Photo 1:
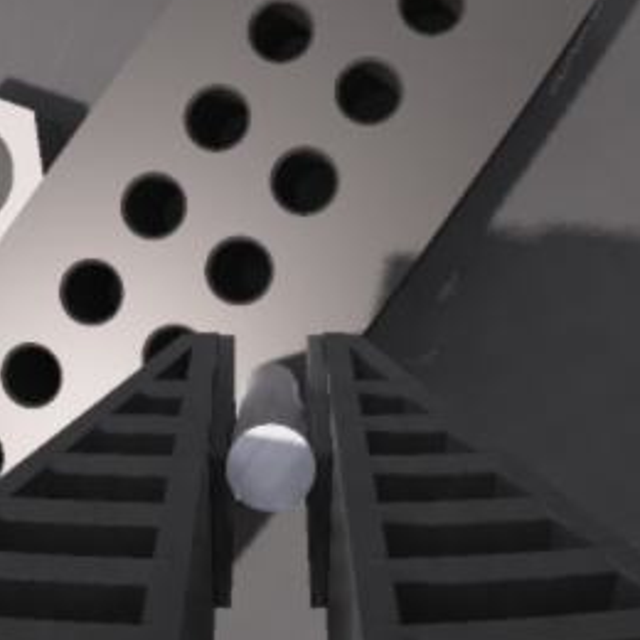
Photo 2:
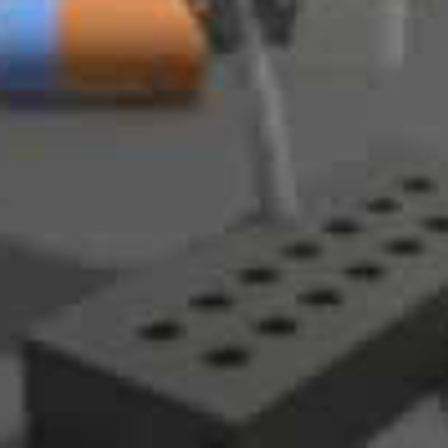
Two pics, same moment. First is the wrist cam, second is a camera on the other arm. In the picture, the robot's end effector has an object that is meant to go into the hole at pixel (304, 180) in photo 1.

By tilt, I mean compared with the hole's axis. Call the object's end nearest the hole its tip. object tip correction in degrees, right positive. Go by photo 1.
9.0
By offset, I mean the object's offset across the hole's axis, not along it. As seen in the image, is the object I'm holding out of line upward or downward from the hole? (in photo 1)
downward
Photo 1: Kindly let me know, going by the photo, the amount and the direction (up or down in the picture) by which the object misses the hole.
Down, 27.5 mm
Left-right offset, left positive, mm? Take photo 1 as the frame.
4.4 mm
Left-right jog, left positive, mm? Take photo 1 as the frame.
-4.4 mm
